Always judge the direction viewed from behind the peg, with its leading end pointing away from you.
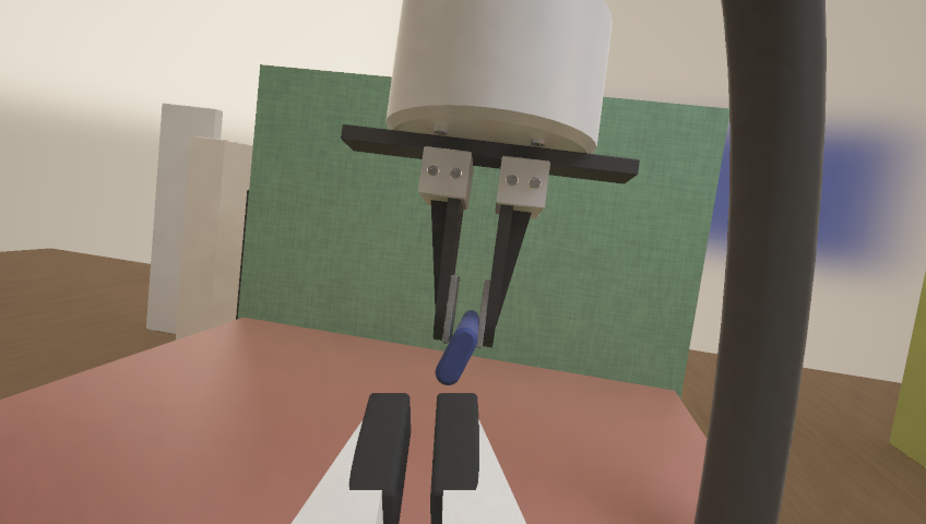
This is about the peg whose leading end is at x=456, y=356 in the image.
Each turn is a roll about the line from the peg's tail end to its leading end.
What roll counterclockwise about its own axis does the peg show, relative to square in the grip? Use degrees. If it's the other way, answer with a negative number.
20.0

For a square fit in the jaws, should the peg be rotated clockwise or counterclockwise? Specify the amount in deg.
clockwise, 20.0 degrees
